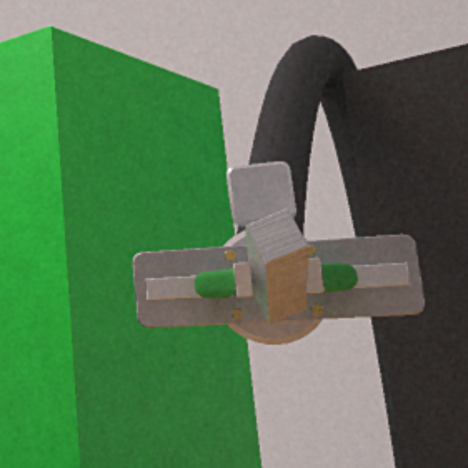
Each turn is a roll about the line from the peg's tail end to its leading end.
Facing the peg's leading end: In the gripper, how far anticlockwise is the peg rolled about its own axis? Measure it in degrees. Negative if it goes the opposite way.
20
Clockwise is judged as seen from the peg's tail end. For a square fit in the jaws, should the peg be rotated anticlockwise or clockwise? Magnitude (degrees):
Anticlockwise, 20°
